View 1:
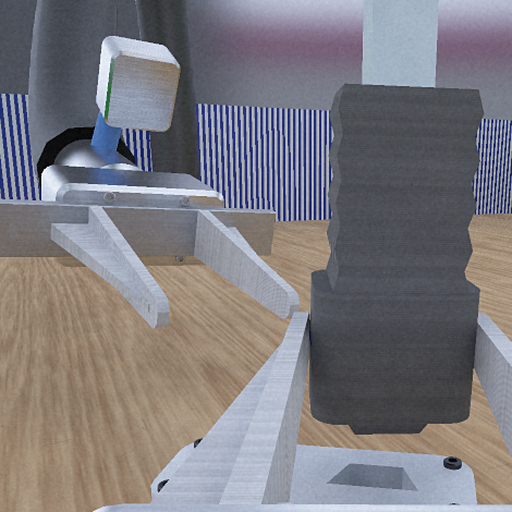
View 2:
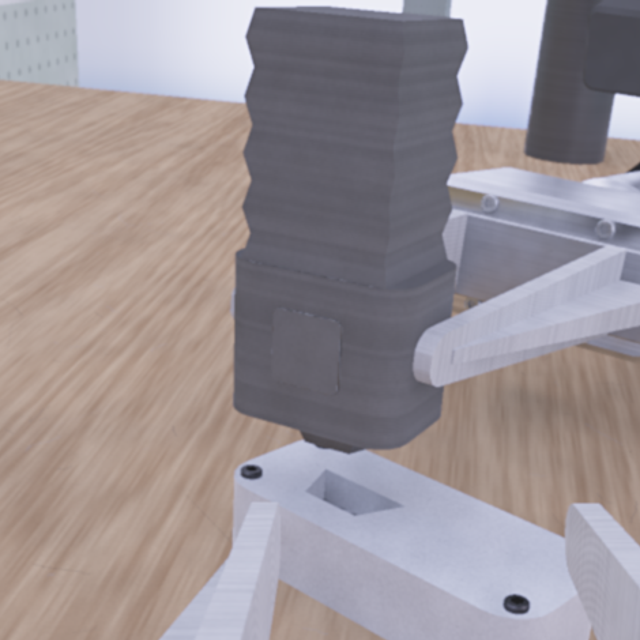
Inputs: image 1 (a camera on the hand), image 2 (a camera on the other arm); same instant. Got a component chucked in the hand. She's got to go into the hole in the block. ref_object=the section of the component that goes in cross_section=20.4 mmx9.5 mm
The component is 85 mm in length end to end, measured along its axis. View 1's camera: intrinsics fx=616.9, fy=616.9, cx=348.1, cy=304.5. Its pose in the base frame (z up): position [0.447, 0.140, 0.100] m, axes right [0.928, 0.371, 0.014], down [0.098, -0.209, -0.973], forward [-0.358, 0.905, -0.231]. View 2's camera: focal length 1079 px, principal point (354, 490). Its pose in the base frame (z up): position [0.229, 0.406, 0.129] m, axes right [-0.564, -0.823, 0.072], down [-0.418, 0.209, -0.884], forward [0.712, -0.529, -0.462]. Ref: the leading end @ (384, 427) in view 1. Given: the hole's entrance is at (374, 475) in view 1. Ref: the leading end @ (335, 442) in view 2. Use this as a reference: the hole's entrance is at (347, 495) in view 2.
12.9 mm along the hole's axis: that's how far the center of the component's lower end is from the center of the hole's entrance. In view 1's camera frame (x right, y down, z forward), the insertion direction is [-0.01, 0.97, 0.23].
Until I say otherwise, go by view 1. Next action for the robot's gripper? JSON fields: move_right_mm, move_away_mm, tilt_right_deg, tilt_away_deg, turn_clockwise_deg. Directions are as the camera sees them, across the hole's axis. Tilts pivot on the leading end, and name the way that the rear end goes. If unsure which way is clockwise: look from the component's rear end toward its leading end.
{"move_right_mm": -2.5, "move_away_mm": -2.4, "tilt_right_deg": -1, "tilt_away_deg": 0, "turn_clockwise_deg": 13}
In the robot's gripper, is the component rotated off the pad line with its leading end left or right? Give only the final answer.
Left
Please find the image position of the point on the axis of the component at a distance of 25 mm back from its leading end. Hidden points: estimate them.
(389, 337)
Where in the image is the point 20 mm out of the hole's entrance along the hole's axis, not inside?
(375, 405)
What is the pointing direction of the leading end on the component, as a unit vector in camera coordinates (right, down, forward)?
[-0.03, 0.97, 0.24]
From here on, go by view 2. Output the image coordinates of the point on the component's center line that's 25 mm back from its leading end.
(342, 330)
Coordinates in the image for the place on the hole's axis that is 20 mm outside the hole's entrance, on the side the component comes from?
(353, 412)
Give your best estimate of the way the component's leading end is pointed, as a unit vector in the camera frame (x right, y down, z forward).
[-0.06, 0.89, 0.45]
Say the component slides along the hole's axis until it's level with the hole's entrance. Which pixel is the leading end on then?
(331, 495)
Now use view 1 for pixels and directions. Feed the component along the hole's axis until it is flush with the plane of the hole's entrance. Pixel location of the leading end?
(383, 471)
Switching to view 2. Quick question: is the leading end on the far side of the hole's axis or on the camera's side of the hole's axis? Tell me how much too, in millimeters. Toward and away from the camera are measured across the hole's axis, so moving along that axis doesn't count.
0.5 mm to the camera's side
